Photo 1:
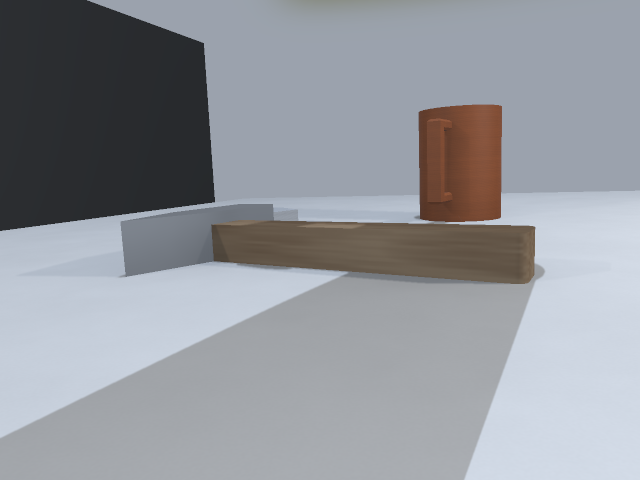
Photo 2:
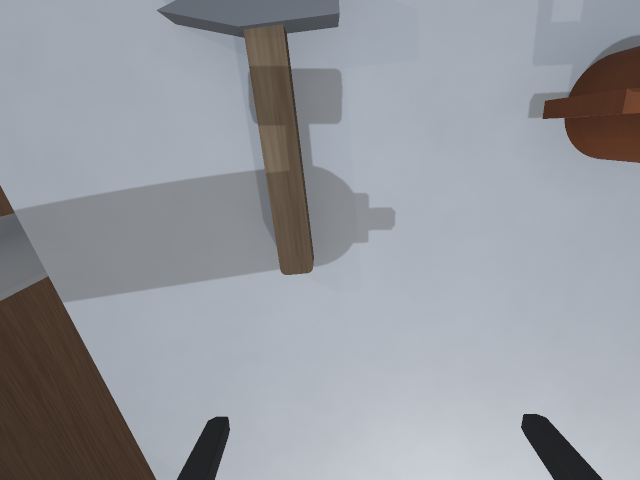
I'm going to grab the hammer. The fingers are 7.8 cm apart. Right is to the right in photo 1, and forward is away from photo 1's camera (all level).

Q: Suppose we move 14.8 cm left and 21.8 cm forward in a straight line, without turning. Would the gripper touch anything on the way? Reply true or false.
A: false
